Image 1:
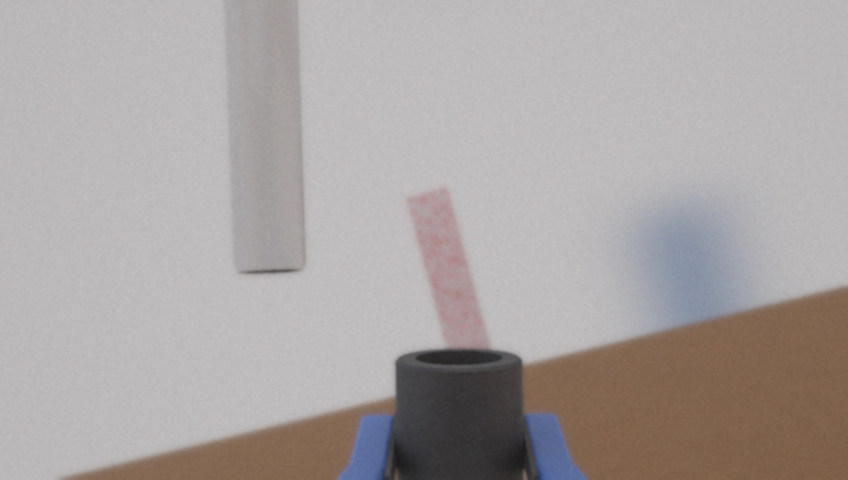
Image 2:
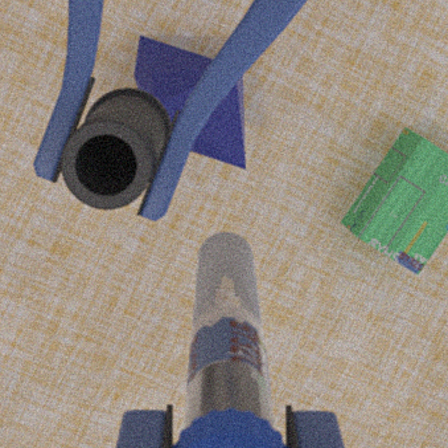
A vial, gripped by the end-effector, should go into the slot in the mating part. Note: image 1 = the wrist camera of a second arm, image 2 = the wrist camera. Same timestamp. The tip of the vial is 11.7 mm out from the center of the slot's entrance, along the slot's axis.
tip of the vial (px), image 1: (270, 271)
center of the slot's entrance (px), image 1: (458, 357)
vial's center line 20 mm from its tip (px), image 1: (265, 132)
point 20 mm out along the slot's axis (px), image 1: (456, 211)
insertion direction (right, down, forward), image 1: [0.01, 1.00, 0.04]
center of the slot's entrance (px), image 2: (106, 165)
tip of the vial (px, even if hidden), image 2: (225, 258)
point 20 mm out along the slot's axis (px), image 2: (93, 183)
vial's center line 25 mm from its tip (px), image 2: (226, 294)
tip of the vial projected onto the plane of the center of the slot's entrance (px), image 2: (226, 244)
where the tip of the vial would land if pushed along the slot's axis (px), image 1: (271, 352)
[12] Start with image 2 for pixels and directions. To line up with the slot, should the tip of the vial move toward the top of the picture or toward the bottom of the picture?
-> up
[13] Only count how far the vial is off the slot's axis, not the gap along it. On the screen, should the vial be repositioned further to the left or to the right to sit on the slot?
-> It should be repositioned further to the left.
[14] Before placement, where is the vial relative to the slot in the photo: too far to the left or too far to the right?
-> It's too far to the right.
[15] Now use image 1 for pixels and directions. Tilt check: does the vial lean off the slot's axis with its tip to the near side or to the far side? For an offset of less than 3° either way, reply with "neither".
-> neither
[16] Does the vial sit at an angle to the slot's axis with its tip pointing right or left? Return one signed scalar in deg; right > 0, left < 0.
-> 1
